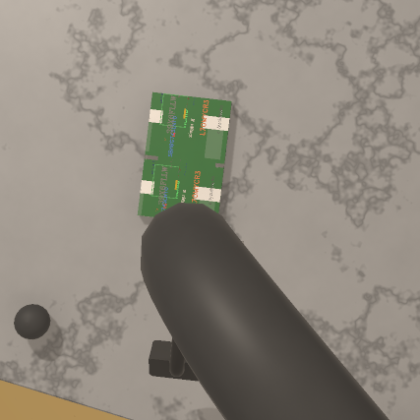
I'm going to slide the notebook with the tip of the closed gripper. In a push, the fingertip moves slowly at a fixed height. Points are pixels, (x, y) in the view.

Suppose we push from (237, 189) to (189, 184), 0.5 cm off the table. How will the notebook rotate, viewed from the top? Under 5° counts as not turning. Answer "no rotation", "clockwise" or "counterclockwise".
clockwise
